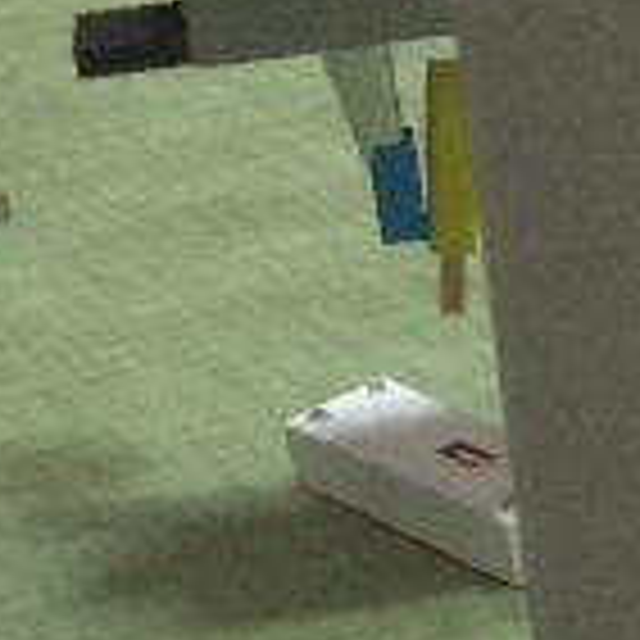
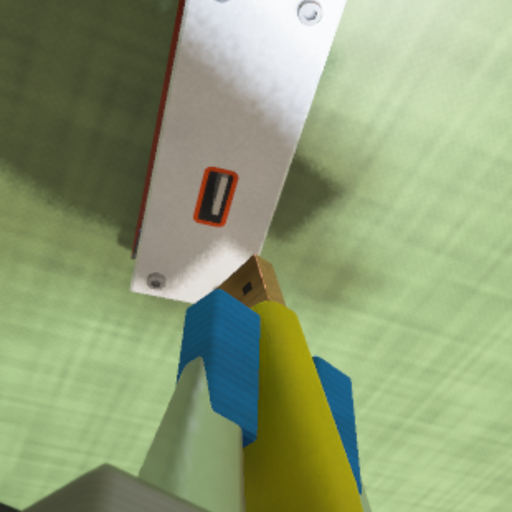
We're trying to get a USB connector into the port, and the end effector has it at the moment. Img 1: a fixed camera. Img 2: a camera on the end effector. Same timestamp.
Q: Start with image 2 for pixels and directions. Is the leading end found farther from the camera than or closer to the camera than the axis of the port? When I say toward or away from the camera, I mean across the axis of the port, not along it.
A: closer
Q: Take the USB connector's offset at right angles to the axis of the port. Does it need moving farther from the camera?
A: Yes.
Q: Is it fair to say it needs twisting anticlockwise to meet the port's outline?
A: Yes
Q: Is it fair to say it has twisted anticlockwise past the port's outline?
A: No
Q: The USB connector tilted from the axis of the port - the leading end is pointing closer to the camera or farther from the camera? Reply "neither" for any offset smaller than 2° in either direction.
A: neither
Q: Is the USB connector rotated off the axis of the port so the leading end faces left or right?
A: left
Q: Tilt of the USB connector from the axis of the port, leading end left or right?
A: left
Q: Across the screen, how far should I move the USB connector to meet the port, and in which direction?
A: 5.7 mm to the left
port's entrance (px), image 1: [466, 455]
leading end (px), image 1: [451, 309]
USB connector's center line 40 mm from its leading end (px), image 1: [450, 100]
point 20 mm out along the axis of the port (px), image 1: [449, 362]
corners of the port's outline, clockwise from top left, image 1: [438, 451], [458, 442], [495, 458], [475, 467]
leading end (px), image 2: [239, 280]
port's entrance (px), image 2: [215, 197]
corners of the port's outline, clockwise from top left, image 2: [209, 170], [234, 175], [220, 223], [197, 218]
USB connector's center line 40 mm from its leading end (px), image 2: [299, 496]
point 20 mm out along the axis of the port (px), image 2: [208, 260]
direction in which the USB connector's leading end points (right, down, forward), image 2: [-0.22, -0.62, 0.75]
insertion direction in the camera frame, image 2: [0.01, -0.61, 0.79]
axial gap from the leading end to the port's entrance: 28.2 mm
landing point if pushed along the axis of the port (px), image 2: [244, 187]
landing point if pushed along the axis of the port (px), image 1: [475, 440]
